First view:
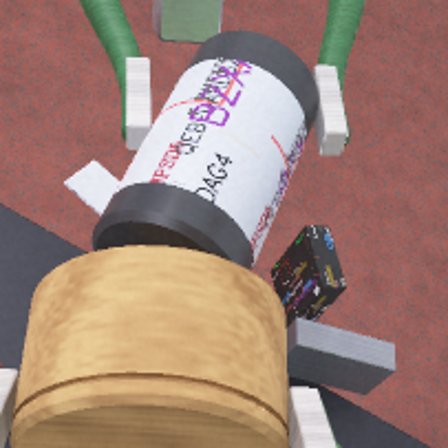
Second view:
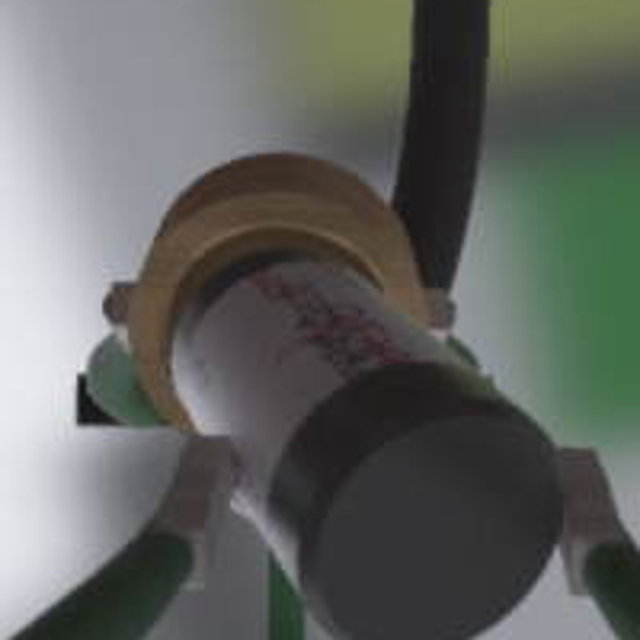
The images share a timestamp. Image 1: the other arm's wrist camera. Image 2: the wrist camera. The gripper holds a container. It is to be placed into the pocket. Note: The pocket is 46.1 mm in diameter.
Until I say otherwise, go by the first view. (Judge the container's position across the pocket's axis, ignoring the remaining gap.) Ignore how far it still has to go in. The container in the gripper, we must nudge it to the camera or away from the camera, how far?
To the camera, 4.6 mm.
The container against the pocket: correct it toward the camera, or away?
toward the camera
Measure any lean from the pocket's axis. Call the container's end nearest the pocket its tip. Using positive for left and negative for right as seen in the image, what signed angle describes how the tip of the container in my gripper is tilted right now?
19°
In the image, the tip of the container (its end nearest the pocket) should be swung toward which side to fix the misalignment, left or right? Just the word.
right
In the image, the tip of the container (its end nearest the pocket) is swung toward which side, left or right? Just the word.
left
